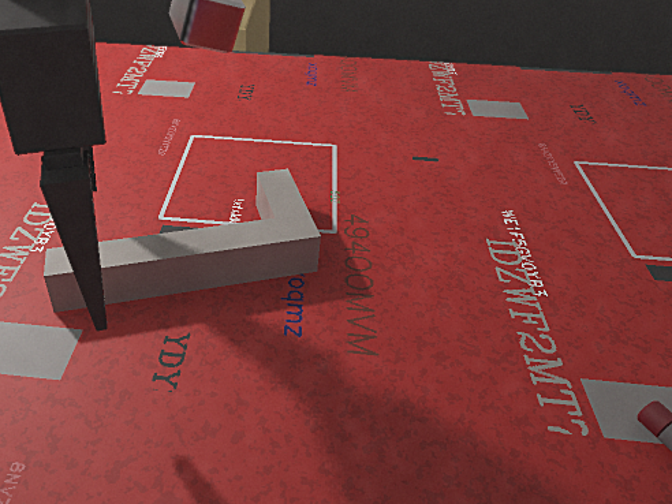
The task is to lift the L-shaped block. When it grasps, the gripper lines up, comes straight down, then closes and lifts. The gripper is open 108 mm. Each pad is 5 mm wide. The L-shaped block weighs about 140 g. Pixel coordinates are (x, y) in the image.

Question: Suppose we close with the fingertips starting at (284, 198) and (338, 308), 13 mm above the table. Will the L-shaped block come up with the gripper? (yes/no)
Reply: no
